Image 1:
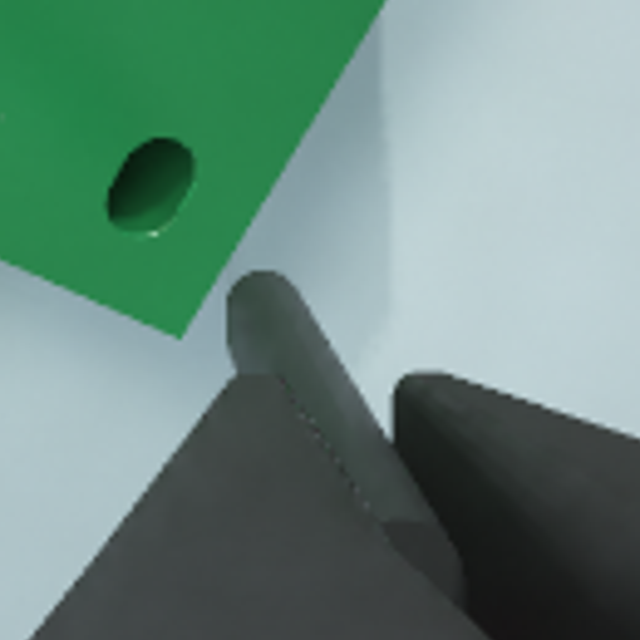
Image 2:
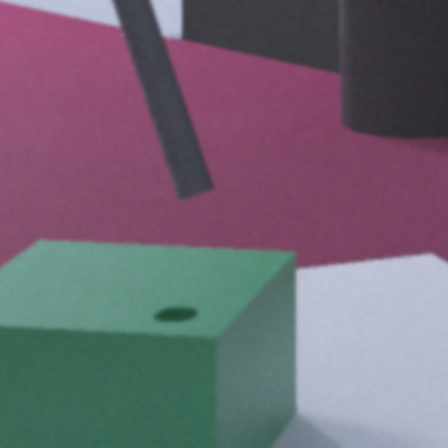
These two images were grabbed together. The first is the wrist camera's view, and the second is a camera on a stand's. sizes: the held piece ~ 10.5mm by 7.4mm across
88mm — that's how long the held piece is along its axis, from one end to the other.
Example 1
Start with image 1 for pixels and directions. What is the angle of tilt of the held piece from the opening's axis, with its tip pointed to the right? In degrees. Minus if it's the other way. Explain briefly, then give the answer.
Tip at [263, 322]
30 mm back along its center line: [295, 388]
If it were straight, that would be at [384, 470]
The difference has a component of 85.9 px to the left
At about 11.1 px/mm, that's 85.9 / 11.1 = 7.7 mm
Its back end leans asin(7.7 / 30) = 15° that way, so its tip points to the right
Final answer: 15
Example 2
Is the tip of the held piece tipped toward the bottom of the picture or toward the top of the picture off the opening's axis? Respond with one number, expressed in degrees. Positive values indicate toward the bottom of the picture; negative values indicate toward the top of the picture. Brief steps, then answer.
Tip at [263, 322]
30 mm back along its center line: [295, 388]
If it were straight, that would be at [384, 470]
The difference has a component of 80.4 px toward the top of the picture
At about 10.41 px/mm, that's 80.4 / 10.41 = 7.7 mm
Its back end leans asin(7.7 / 30) = 15° that way, so its tip points toward the bottom of the picture
Final answer: 15
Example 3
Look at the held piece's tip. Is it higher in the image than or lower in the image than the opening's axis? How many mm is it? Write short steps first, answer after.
Tip at [263, 322], opening at [151, 187]
Gap along the axis ≈ 26.3 mm
Pushed straight in, it lands at [181, 221]
Its miss has a component of 36.3 px toward the bottom of the picture
Scale that way ≈ 8.47 px/mm
Offset = 36.3 / 8.47 = 4.3 mm
Final answer: 4.3 mm lower
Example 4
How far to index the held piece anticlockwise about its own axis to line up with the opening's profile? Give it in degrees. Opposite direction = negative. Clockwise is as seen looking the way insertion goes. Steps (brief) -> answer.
Across its tip, its midline runs from [226, 322] to [301, 321]
Matched to the opening, that would run from [230, 304] to [296, 339]
So it's rolled about 29° anticlockwise
Final answer: -29
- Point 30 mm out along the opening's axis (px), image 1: [244, 301]
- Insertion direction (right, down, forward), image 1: [-0.23, -0.37, 0.90]
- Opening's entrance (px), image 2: [176, 314]
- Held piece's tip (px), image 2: [196, 194]
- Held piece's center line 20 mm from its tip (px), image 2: [166, 103]
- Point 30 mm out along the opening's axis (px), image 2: [175, 174]
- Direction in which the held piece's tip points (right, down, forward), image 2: [0.33, 0.94, -0.09]
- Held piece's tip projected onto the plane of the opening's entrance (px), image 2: [197, 318]
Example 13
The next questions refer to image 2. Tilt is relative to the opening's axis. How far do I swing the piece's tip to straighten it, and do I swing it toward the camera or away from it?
12°, away from the camera
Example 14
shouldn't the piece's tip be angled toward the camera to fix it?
no
